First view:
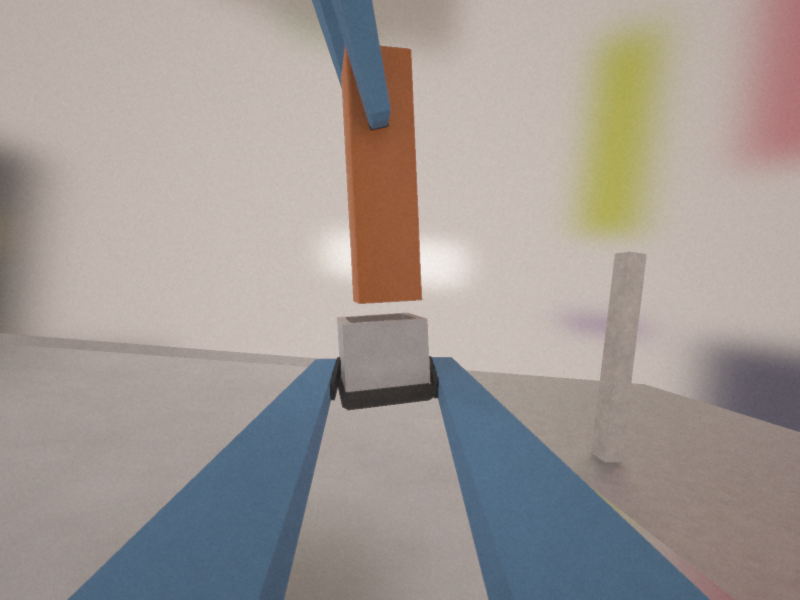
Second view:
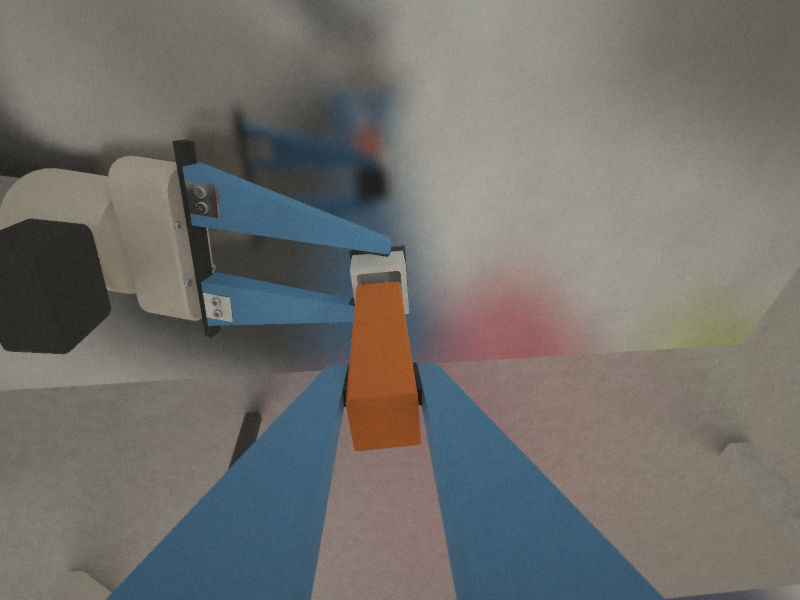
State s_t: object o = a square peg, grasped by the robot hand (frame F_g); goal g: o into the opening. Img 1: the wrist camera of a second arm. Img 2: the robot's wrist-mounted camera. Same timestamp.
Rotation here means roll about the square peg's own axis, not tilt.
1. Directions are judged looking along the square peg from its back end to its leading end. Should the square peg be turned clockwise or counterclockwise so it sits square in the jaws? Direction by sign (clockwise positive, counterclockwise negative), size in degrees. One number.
5.1

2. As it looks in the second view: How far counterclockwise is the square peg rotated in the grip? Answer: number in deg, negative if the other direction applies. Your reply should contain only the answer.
5.1

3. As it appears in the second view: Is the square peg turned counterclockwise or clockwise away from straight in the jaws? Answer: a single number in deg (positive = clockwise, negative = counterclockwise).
-5.1

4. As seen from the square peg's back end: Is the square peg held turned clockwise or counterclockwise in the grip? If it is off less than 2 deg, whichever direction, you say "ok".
counterclockwise
